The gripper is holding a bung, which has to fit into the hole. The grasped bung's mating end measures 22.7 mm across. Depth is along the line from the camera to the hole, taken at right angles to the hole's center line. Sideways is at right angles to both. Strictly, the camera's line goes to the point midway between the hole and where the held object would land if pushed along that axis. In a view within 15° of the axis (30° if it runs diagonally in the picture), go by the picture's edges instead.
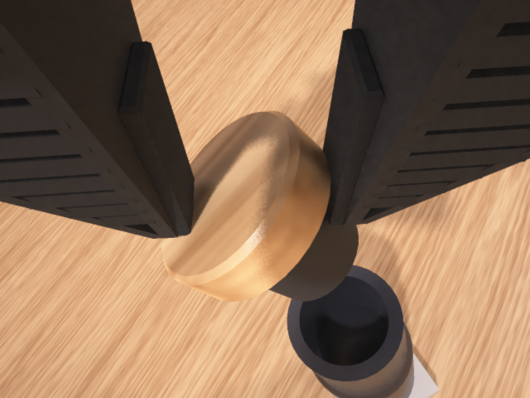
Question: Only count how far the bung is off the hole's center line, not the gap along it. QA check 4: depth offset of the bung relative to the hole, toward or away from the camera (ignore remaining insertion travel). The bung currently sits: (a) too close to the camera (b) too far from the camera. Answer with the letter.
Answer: b

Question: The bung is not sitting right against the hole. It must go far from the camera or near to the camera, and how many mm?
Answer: Near to the camera, by 5 mm.

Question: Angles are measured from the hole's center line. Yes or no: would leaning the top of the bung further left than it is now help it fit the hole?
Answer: no

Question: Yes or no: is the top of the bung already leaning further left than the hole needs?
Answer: yes

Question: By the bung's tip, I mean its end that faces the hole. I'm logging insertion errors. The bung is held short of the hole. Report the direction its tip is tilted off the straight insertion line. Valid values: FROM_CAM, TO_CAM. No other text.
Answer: TO_CAM
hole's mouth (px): (342, 317)
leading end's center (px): (312, 249)
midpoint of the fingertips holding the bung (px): (258, 201)
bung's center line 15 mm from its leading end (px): (262, 217)
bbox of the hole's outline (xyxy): [299, 276, 388, 365]
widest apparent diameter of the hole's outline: 91 px
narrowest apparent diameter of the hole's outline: 88 px
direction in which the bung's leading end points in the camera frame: [0.67, 0.47, 0.58]

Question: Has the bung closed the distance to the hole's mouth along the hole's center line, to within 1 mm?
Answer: no
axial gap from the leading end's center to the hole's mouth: 31 mm
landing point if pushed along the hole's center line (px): (338, 299)
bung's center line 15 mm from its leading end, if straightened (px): (292, 211)
